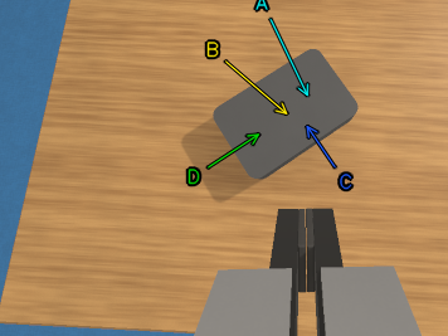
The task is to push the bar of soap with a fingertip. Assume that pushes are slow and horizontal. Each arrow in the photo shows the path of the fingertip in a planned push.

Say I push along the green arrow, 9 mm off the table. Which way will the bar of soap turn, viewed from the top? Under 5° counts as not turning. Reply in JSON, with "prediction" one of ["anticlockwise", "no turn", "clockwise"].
{"prediction": "no turn"}
